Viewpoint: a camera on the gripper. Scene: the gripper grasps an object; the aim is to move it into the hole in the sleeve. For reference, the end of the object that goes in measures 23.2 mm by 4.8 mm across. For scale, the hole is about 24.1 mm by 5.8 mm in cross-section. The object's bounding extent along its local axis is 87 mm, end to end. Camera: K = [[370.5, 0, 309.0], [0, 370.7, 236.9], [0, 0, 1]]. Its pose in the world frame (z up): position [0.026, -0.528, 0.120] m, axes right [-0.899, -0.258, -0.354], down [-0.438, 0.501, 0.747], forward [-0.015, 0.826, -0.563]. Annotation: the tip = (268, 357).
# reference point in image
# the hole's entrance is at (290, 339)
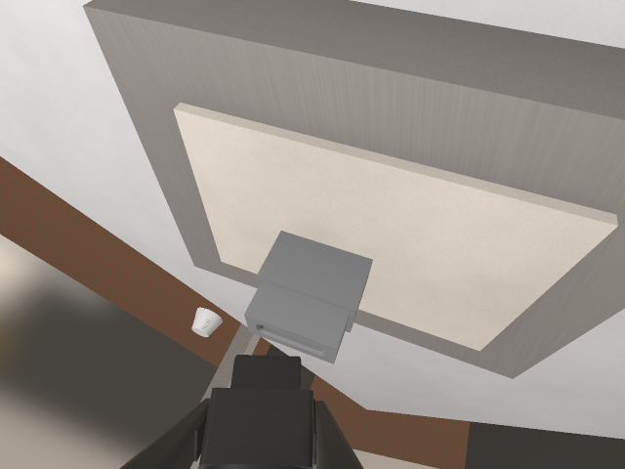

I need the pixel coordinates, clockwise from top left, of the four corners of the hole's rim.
(258, 325), (322, 349), (321, 354), (259, 331)

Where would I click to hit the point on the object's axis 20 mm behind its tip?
(263, 420)

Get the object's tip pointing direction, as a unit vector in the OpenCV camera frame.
[0.02, -0.80, 0.60]

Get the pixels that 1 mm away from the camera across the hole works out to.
1.0

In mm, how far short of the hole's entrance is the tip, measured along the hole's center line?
7.7 mm

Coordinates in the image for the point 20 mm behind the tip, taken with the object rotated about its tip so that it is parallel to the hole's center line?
(242, 415)

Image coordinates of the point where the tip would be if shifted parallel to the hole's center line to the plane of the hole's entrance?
(277, 337)

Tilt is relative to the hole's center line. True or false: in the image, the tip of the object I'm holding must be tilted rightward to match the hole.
True

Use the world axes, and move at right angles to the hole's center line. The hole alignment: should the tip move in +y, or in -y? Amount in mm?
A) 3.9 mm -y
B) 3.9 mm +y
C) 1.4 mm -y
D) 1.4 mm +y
A

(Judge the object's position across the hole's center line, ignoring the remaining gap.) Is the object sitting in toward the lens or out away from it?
out

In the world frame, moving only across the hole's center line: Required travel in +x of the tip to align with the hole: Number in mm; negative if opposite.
-4.2

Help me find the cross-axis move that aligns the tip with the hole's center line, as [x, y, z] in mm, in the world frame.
[-4.2, -3.9, 0.0]

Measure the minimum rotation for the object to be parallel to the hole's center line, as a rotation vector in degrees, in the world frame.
[-5, 19, 0]

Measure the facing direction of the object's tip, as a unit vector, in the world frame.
[0.32, 0.09, -0.94]

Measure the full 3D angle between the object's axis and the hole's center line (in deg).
20
